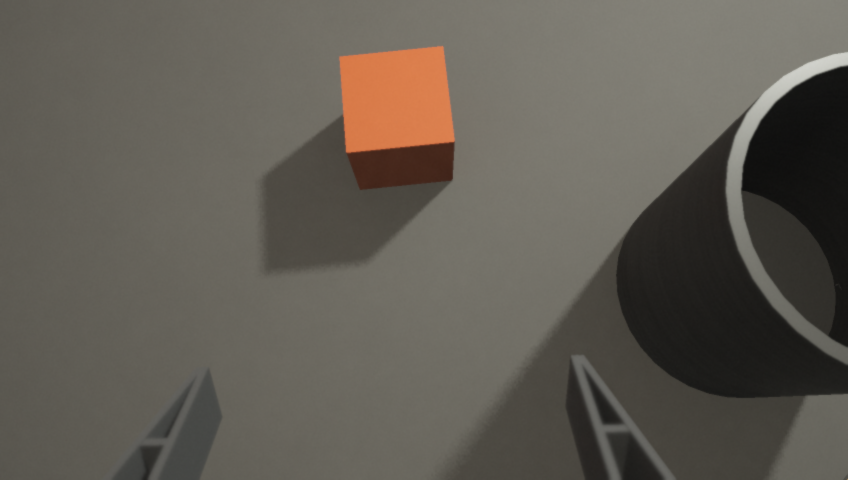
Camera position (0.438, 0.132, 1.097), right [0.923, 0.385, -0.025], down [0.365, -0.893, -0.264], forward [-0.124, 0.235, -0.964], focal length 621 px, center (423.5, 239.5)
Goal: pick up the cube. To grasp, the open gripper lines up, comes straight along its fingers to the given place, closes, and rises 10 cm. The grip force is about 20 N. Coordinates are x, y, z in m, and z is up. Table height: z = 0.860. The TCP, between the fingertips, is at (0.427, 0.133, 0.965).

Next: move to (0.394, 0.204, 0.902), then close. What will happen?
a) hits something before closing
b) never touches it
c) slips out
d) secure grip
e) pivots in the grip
b

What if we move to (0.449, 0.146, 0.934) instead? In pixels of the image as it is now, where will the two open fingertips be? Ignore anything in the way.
(355, 380) and (641, 371)

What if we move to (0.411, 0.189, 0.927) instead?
(303, 191) and (554, 182)
